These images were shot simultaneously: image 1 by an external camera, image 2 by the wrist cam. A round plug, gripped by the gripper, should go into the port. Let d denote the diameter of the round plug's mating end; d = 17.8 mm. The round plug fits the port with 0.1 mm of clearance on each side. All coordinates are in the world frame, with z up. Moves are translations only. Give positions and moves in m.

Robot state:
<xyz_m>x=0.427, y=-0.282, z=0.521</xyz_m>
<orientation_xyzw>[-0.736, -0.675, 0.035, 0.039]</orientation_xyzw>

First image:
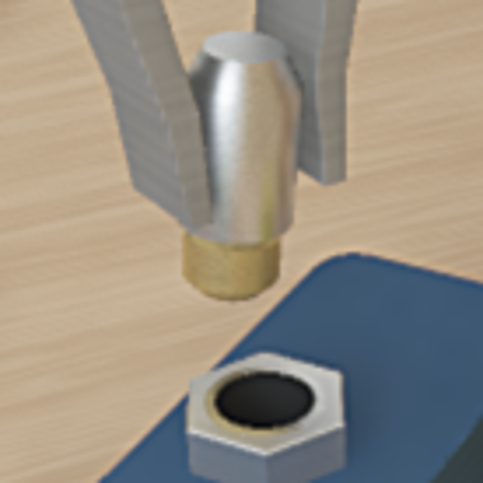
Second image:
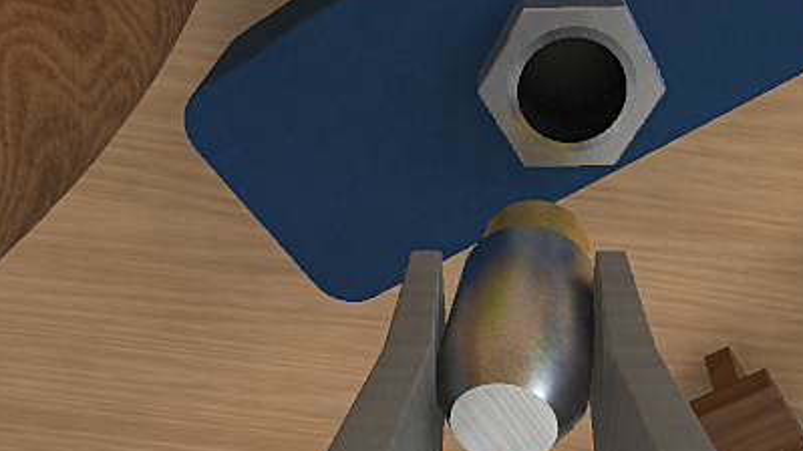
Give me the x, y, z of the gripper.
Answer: x=0.427, y=-0.282, z=0.521
